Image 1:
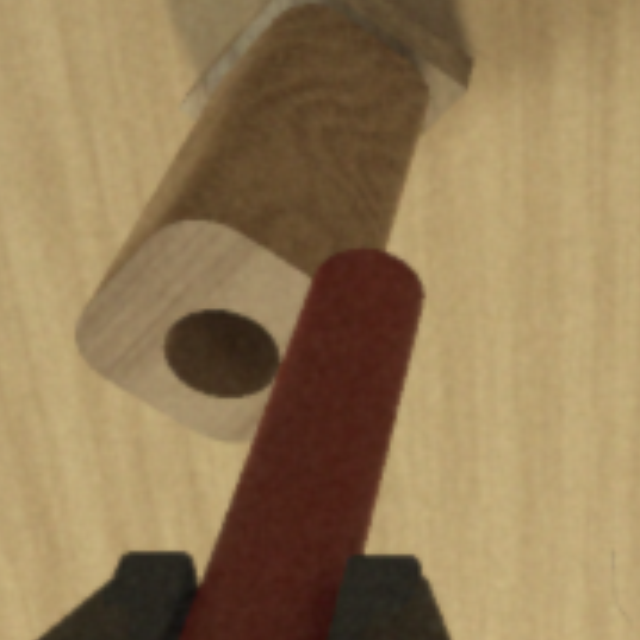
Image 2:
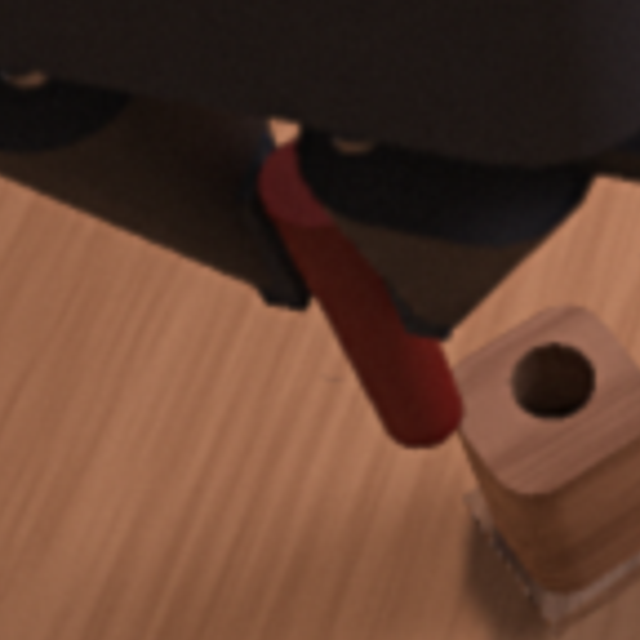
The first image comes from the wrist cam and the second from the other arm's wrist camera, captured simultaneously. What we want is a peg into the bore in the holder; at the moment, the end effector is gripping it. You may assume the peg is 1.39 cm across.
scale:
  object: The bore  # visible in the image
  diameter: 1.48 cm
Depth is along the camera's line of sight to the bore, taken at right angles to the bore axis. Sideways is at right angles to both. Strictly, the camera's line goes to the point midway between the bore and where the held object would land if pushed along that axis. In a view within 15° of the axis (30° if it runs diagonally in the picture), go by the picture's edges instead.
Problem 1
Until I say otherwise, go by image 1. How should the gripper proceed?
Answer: Move the peg 14.3 mm left and 17.2 mm farther from the camera. Then guide it straight in.
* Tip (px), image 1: (367, 293)
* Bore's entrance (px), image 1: (222, 354)
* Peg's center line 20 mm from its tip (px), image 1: (328, 422)
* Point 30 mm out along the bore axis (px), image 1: (130, 567)
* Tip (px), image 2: (422, 412)
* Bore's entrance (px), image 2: (553, 381)
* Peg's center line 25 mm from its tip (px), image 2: (390, 341)
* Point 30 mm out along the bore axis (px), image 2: (532, 291)
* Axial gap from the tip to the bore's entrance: 0.9 mm
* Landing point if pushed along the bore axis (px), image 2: (423, 414)
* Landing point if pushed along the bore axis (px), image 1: (369, 288)
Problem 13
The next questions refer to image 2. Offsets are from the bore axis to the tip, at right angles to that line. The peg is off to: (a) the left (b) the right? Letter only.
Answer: a
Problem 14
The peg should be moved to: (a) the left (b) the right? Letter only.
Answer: b
